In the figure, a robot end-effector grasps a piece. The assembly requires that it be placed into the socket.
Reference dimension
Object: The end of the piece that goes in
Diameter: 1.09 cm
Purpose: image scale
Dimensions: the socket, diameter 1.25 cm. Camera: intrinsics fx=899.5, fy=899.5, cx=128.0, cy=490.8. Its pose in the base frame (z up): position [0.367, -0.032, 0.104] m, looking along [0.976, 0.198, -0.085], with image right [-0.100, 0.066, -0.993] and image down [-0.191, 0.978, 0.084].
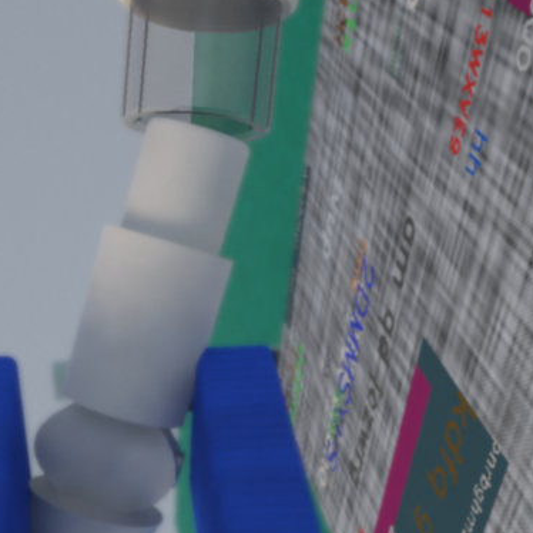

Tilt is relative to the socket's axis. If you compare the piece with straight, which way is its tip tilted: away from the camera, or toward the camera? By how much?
Toward the camera, 4 degrees
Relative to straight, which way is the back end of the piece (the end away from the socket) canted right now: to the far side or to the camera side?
Far side
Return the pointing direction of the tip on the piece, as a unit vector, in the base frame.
[-0.11, -0.94, -0.32]
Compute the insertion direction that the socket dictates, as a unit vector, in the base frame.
[0.00, -0.99, -0.15]
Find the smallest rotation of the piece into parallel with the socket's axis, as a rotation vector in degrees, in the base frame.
[-10, -1, 6]
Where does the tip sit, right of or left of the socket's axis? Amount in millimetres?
Right, 0.6 mm
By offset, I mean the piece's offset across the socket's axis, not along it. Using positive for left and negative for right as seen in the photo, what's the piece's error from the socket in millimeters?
-0.6 mm
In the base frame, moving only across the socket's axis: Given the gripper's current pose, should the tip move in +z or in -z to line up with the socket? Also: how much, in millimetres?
-z, 0.1 mm
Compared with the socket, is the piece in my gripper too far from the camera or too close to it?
It's too close to the camera.
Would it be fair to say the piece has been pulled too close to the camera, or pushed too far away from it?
pulled
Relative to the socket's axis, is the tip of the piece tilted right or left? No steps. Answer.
Right
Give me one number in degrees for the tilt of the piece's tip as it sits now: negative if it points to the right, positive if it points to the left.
-11°
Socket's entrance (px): x=194, y=128
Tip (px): x=200, y=133
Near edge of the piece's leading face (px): x=200, y=126
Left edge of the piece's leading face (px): x=152, y=119
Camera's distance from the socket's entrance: 10.6 cm
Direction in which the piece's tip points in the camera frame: [0.27, -0.93, -0.26]
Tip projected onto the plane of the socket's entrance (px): x=201, y=118
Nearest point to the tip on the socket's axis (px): x=193, y=142
